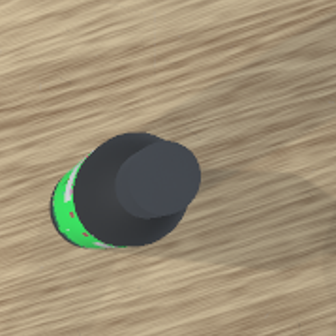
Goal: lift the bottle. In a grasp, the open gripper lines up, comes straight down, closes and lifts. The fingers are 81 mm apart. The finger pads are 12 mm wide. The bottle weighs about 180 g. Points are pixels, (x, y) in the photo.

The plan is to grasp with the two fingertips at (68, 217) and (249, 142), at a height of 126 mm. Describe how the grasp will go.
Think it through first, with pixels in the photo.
Way in: clear.
The fingers overlap it by 23 mm from their tips.
Width at the pads: 27 mm
Once gripped, the pads press on it head-on.
Weight: about 180 g
Center of mass: (113, 198), 0 mm horizontally from the middle of where it's gripped
The pads can hold that.
Answer: It's held firmly, and lifts cleanly.
